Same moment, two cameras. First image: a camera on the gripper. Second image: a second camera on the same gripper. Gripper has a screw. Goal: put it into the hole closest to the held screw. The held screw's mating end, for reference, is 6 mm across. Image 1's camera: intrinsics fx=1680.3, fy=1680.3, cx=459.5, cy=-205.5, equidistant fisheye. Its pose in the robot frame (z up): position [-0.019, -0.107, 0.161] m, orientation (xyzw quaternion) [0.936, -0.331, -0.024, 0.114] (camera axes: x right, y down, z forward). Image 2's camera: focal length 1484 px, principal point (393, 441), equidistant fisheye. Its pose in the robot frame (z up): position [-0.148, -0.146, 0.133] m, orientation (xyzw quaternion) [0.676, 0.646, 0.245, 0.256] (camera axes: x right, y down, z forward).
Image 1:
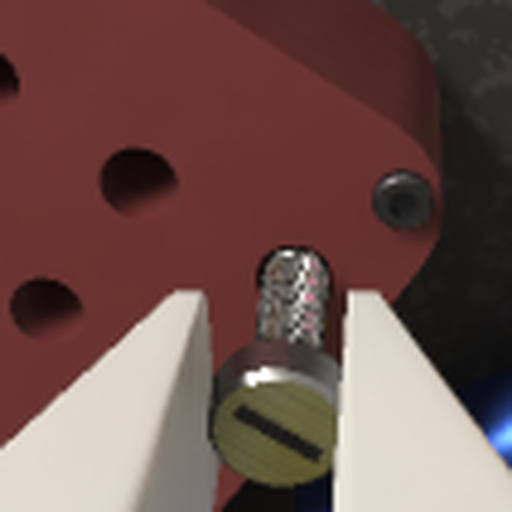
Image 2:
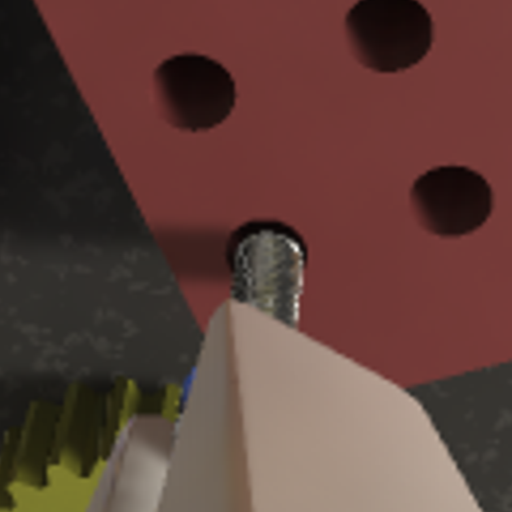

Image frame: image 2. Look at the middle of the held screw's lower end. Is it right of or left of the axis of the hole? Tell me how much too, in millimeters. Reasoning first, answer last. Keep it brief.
Tip at (269, 258), hole at (266, 253)
Gap along the axis ≈ 0.2 mm
Pushed straight in, it lands at (269, 257)
Its miss has a component of 3.7 px right
Scale that way ≈ 11.4 px/mm
Offset = 3.7 / 11.4 = 0.3 mm
So: 0.3 mm right
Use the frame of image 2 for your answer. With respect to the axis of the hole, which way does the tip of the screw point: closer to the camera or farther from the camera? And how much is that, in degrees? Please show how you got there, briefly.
If it were straight, the screw would be seen about 35° from end-on
It's seen about 35° from end-on
Its back end leans 35 - 35 = 0°
So: 0°
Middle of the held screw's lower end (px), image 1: (296, 276)
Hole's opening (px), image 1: (294, 279)
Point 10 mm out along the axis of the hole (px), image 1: (288, 336)
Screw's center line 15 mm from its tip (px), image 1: (286, 363)
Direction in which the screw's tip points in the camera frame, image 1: [-0.03, -0.23, 0.97]
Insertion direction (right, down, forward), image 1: [-0.03, -0.23, 0.97]
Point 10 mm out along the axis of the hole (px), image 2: (257, 321)
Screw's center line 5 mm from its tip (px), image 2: (265, 291)
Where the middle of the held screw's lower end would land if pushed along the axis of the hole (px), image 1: (296, 275)
